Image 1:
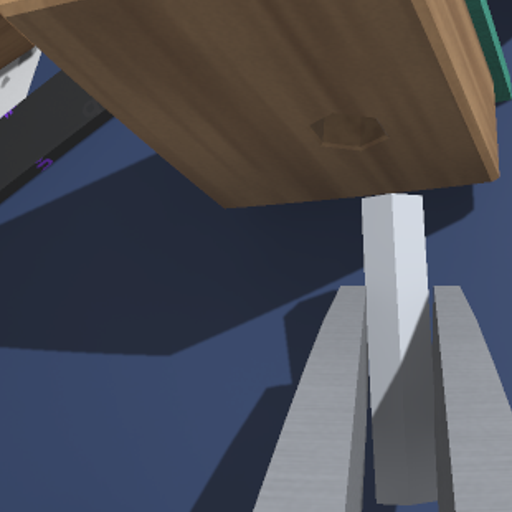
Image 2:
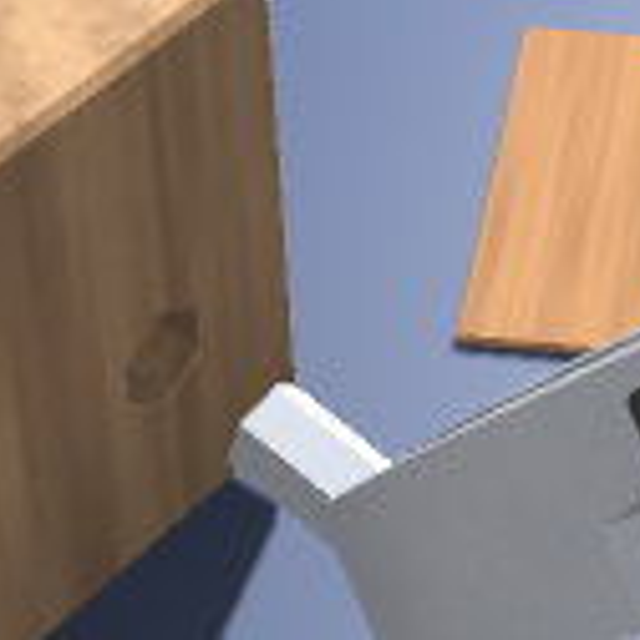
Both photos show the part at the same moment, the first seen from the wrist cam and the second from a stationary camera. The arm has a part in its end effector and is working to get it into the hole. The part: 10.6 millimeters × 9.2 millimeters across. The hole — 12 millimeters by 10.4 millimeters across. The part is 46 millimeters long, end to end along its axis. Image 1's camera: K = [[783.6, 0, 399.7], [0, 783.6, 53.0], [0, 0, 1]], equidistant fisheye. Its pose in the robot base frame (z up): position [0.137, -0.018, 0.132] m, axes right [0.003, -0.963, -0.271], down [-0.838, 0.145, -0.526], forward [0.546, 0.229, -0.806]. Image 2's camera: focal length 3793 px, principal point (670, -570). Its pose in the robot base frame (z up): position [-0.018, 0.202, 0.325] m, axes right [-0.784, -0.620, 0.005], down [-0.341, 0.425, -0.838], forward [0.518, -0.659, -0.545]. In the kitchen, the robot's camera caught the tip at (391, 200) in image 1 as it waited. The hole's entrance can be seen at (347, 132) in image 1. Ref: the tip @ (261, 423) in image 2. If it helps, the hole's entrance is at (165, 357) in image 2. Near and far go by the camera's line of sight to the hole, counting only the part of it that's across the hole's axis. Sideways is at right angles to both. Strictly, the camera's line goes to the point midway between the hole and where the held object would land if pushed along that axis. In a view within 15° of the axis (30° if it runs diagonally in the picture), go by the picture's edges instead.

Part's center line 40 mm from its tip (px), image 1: (406, 462)
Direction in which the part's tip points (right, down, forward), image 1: [-0.05, -0.92, 0.38]

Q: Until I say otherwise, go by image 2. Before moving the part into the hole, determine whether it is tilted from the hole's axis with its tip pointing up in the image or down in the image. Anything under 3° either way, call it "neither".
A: Up

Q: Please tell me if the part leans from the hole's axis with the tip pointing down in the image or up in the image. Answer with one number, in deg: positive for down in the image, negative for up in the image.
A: -6
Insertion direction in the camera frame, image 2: [-0.78, -0.34, 0.52]
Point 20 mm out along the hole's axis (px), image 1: (343, 258)
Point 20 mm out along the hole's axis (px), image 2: (309, 451)

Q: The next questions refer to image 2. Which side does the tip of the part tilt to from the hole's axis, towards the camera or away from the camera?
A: Towards

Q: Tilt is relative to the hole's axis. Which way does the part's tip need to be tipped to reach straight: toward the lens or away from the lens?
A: Away from the lens, by 9°.

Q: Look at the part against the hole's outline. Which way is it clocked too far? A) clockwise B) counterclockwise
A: A
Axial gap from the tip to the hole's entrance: 8.4 mm

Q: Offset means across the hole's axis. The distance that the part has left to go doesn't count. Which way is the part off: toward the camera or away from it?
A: Away from the camera, 9.3 mm.

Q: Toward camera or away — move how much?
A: 9.3 mm toward the camera.
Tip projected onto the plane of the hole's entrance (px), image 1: (392, 151)
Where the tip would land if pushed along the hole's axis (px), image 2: (203, 385)
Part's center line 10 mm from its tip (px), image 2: (333, 481)
